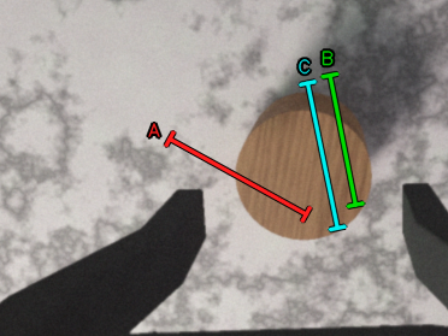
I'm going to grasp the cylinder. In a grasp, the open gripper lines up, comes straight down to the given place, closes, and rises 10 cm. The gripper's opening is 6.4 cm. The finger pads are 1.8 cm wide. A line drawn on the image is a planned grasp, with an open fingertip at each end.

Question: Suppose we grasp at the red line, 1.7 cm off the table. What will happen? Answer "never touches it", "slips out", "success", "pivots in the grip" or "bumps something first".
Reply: bumps something first
